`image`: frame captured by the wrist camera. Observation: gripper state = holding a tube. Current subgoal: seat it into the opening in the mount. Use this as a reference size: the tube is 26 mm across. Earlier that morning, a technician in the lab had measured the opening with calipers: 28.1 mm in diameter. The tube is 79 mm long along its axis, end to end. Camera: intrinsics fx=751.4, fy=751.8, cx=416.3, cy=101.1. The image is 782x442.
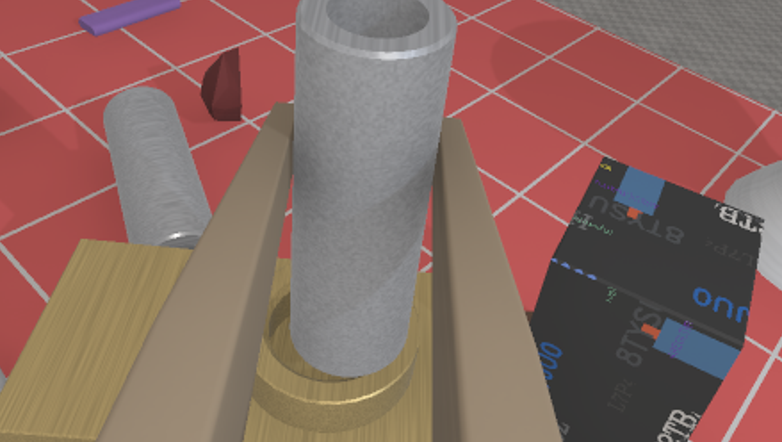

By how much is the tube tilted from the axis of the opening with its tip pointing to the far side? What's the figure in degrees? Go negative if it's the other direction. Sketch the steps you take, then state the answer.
Tip at (349, 325)
50 mm back along its center line: (365, 150)
If it were straight, that would be at (371, 148)
The difference has a component of 3.1 px to the near side
At about 3.39 px/mm, that's 3.1 / 3.39 = 0.9 mm
Its back end leans asin(0.9 / 50) = 1° that way, so its tip points to the far side
Final answer: 1
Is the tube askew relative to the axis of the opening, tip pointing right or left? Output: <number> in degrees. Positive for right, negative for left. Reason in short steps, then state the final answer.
Tip at (349, 325)
50 mm back along its center line: (365, 150)
If it were straight, that would be at (371, 148)
The difference has a component of 6.4 px left
At about 5.46 px/mm, that's 6.4 / 5.46 = 1.2 mm
Its back end leans asin(1.2 / 50) = 1° that way, so its tip points right
Final answer: 1
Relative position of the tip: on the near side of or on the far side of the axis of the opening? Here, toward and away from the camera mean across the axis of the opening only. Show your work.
Tip at (349, 325), opening at (331, 322)
Gap along the axis ≈ 3.8 mm
Pushed straight in, it lands at (347, 336)
Its miss has a component of 12.0 px to the near side
Scale that way ≈ 3.64 px/mm
Offset = 12.0 / 3.64 = 3.3 mm
Final answer: Near side
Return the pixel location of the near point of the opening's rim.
(324, 376)
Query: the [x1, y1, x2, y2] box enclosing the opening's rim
[268, 275, 392, 376]
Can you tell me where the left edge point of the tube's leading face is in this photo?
(290, 320)
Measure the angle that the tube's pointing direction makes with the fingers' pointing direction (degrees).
90
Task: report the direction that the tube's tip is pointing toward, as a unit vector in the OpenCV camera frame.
[-0.11, 0.81, 0.58]
